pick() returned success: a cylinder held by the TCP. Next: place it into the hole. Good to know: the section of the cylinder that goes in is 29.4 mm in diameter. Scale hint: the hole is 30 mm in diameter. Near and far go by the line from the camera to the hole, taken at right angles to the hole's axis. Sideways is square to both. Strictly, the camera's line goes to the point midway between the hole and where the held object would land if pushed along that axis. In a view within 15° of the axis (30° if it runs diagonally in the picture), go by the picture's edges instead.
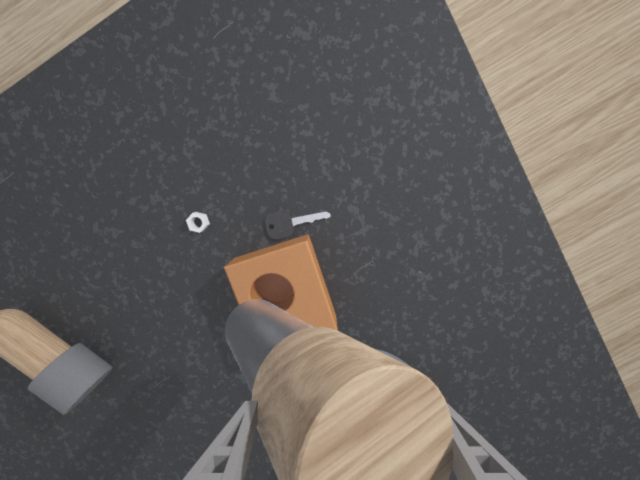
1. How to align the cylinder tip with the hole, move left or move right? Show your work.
Tip at [254, 327], hole at [271, 295]
Gap along the axis ≈ 51.2 mm
Pushed straight in, it lands at [270, 292]
Its miss has a component of 2.0 px left
Scale that way ≈ 1.48 px/mm
Offset = 2.0 / 1.48 = 1.4 mm
Answer: right

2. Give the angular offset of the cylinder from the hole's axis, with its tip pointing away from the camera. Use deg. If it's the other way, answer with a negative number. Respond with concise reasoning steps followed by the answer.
Tip at [254, 327]
50 mm back along its center line: [283, 358]
If it were straight, that would be at [224, 393]
The difference has a component of 45.2 px toward the camera
At about 2.53 px/mm, that's 45.2 / 2.53 = 17.9 mm
Its back end leans asin(17.9 / 50) = 21° that way, so its tip points away from the camera
Answer: 21

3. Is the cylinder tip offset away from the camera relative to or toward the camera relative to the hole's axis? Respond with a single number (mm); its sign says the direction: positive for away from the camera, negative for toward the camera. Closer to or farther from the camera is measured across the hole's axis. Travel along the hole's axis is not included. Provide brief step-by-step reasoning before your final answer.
Tip at [254, 327], hole at [271, 295]
Gap along the axis ≈ 51.2 mm
Pushed straight in, it lands at [270, 292]
Its miss has a component of 1.8 px toward the camera
Scale that way ≈ 1.4 px/mm
Offset = 1.8 / 1.4 = 1.3 mm
Answer: -1.3

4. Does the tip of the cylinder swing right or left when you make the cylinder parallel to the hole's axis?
right
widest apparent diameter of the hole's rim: 44 px
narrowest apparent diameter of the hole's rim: 41 px
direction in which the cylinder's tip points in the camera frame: [-0.41, 0.04, 0.91]
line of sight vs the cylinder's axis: 18°
